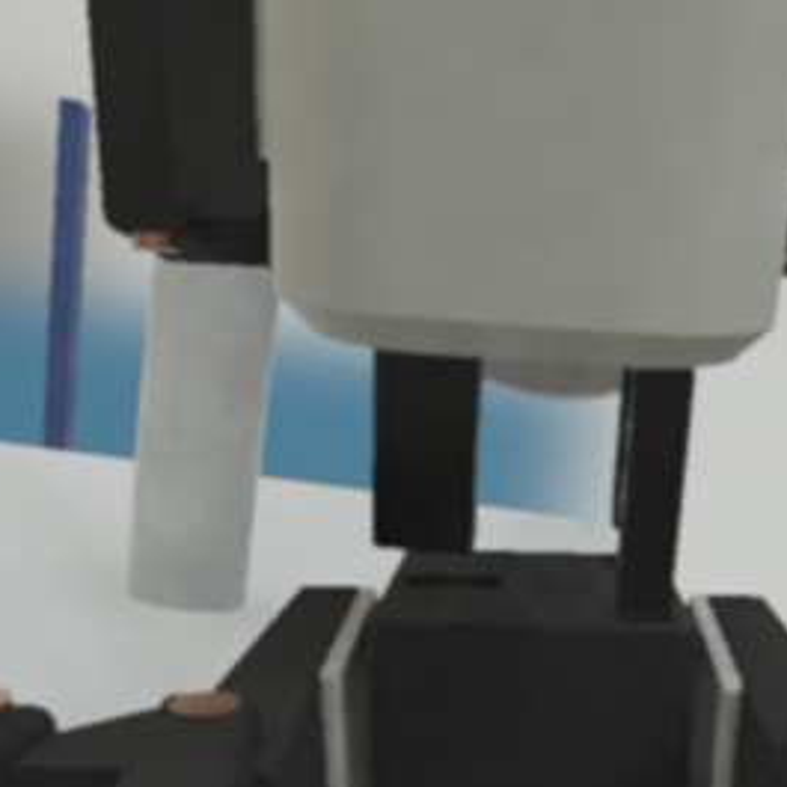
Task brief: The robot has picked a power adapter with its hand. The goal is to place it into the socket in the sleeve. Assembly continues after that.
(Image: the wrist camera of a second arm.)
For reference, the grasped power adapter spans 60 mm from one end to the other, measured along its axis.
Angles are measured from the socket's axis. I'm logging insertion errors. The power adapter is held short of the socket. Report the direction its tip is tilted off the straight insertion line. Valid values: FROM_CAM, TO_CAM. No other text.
FROM_CAM
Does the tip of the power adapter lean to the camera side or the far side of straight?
It leans to the far side, by 6°.
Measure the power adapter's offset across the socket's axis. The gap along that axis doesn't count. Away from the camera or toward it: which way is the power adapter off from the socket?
toward
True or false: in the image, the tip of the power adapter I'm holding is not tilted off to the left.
False
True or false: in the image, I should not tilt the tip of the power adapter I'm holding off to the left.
True
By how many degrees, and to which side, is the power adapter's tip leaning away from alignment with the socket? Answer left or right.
2 degrees, left
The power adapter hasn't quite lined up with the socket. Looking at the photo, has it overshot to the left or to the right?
It has overshot to the left.
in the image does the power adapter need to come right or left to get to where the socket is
right
